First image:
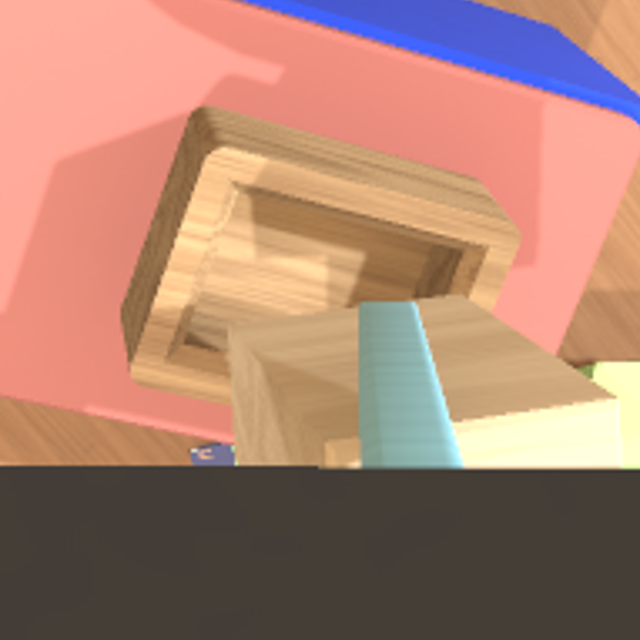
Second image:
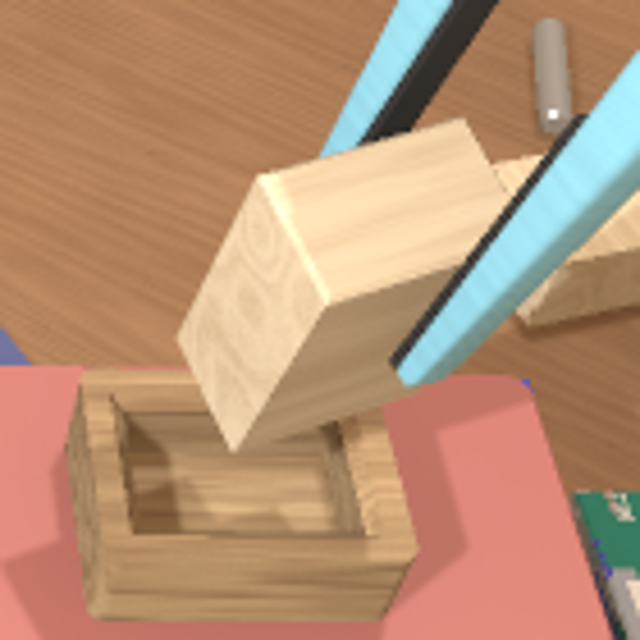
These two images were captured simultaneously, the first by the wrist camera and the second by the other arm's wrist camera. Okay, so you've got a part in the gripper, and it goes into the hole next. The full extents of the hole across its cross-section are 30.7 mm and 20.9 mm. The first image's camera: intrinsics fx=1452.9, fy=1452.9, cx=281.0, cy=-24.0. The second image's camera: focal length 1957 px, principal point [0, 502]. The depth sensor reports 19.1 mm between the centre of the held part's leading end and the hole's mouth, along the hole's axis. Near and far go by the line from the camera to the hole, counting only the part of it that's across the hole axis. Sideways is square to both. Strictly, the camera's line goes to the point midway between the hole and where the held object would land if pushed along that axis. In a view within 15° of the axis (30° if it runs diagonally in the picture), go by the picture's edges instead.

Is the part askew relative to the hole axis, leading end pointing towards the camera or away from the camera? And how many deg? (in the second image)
12° away
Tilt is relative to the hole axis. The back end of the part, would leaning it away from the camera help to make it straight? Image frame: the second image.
Yes
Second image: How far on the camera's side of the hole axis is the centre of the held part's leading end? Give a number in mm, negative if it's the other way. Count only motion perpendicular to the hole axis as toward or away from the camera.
-1.0
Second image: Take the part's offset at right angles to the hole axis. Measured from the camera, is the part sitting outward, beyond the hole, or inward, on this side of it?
Outward
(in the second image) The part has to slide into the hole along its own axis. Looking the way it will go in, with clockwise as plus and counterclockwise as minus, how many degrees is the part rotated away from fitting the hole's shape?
-20°
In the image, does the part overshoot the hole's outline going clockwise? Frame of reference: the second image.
No.
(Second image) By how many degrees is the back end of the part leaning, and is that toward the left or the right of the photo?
6°, toward the right.
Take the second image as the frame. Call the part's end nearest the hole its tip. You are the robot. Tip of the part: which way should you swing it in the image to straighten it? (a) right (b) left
a
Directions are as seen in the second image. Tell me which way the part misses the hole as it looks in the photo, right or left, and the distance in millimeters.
Right, 1.9 millimeters
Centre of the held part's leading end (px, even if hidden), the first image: [348, 382]
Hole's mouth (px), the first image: [328, 304]
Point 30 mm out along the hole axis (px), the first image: [391, 441]
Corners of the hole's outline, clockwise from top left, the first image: [240, 199], [469, 257], [410, 402], [184, 351]
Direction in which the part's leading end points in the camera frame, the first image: [-0.25, -0.03, 0.97]
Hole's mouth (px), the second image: [246, 462]
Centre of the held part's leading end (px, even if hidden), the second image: [295, 368]
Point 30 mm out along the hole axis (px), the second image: [301, 310]
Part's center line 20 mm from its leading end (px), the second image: [345, 290]
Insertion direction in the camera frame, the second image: [-0.13, 0.61, 0.78]
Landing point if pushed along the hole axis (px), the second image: [260, 461]
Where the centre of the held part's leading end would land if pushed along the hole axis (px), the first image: [312, 301]
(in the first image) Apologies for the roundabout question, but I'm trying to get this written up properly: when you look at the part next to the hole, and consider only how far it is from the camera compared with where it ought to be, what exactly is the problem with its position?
It's too close to the camera
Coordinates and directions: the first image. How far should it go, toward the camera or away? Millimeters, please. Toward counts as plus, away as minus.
-1.3 mm
